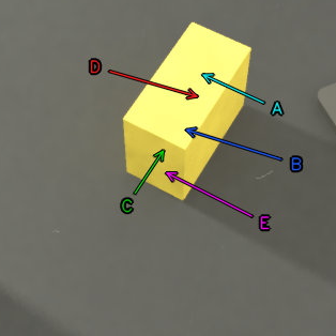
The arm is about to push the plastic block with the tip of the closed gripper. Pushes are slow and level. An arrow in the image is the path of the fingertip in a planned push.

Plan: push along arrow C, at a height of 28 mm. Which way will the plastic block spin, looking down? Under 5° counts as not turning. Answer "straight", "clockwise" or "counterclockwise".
straight

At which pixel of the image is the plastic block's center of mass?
(187, 111)

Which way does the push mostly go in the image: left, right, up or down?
up

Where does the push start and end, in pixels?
From (134, 193) to (163, 151)
